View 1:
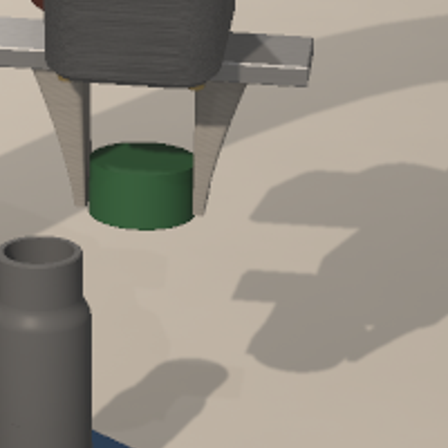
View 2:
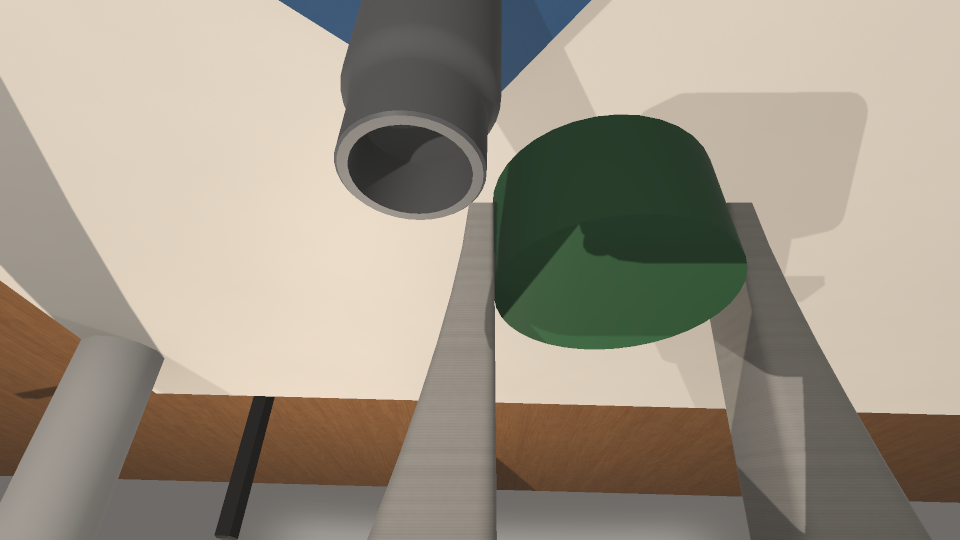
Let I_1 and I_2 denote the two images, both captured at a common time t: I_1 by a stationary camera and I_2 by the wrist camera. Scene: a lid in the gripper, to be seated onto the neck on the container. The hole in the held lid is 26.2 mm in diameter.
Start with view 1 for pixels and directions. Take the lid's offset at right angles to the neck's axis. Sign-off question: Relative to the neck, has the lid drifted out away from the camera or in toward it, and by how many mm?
Out away from the camera, 1.6 mm

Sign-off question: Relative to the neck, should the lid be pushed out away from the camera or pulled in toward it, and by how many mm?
In toward the camera, 1.6 mm
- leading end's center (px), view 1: (141, 212)
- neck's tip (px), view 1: (38, 250)
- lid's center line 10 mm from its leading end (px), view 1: (142, 178)
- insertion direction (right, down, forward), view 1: [0.00, 0.87, 0.49]
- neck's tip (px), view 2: (410, 173)
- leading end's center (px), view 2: (599, 200)
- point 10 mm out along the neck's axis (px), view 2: (404, 220)
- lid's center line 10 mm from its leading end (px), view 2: (609, 256)
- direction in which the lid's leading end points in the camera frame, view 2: [0.00, -0.81, 0.59]
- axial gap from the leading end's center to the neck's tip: 1.07 cm
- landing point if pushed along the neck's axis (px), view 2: (592, 147)
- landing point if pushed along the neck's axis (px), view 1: (141, 248)
